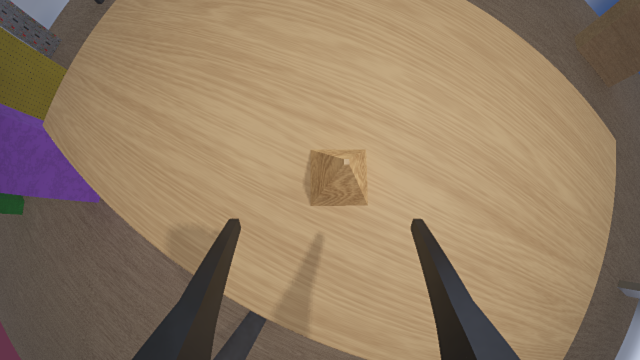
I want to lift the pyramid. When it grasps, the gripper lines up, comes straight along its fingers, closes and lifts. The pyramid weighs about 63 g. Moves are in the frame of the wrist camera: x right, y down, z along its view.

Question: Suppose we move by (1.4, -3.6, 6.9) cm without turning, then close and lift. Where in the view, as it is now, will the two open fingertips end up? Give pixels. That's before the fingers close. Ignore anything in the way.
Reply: (284, 163) and (397, 163)

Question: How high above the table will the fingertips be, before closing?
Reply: 6.3 cm

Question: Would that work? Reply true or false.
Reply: true

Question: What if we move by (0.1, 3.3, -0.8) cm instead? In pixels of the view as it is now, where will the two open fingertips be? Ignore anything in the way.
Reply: (241, 286) and (414, 286)

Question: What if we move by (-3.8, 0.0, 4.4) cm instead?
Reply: (211, 210) and (335, 213)

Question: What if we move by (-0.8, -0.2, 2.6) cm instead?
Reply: (240, 213) and (384, 214)

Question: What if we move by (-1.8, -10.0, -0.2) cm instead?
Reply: (218, 49) and (374, 42)

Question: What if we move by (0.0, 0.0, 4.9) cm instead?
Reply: (261, 211) and (387, 211)

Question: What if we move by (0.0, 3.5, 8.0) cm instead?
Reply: (271, 246) and (376, 247)

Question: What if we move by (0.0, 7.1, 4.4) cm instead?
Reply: (264, 303) and (383, 303)

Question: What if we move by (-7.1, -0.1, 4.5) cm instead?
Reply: (174, 207) and (286, 211)
